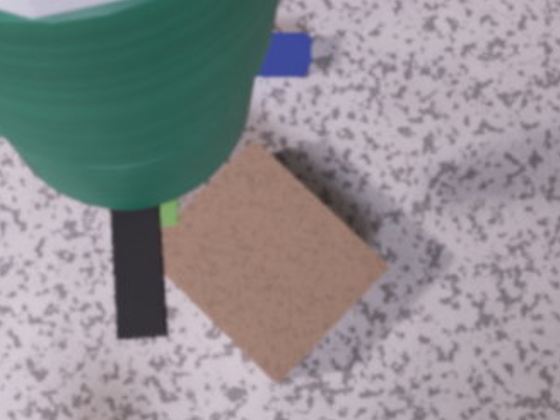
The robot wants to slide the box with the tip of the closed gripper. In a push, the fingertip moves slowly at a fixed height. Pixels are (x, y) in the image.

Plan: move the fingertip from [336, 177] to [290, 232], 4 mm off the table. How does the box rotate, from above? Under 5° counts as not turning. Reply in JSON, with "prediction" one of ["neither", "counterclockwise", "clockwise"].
{"prediction": "neither"}
